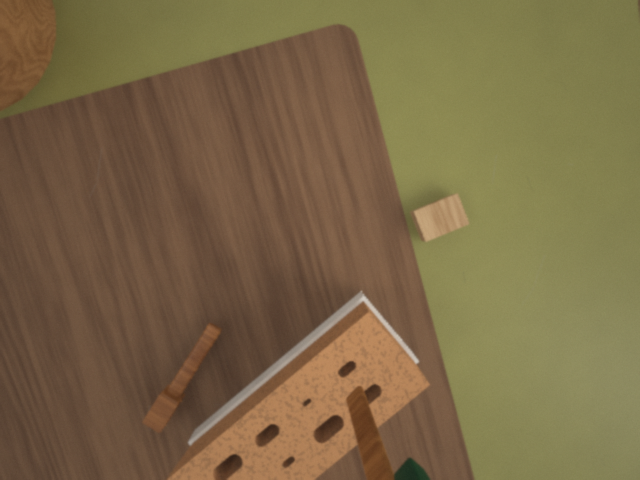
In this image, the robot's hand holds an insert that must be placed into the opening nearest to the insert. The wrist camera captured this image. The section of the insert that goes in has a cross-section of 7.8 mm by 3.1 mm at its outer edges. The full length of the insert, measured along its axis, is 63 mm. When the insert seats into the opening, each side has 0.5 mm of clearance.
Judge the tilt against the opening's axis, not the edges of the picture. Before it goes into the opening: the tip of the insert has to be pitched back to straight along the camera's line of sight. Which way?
Away from the lens
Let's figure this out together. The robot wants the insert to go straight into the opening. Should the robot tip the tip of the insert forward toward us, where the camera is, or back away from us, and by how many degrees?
Back away from us, 11 degrees.
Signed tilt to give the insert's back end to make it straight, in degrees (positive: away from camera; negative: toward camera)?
-11°
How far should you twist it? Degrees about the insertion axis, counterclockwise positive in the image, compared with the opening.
-9
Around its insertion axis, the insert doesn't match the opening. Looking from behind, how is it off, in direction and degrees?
Counter-clockwise by 9°
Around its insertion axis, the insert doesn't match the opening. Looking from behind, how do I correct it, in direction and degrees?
Clockwise by 9°
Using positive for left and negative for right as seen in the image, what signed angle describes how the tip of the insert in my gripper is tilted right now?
7°
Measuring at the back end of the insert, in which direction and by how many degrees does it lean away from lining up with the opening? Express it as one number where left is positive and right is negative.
-7°
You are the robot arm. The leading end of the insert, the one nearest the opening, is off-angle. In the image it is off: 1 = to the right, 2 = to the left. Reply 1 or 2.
2
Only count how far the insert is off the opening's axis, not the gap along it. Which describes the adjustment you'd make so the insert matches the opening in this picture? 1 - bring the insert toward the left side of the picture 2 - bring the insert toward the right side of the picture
1
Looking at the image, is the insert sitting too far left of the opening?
No
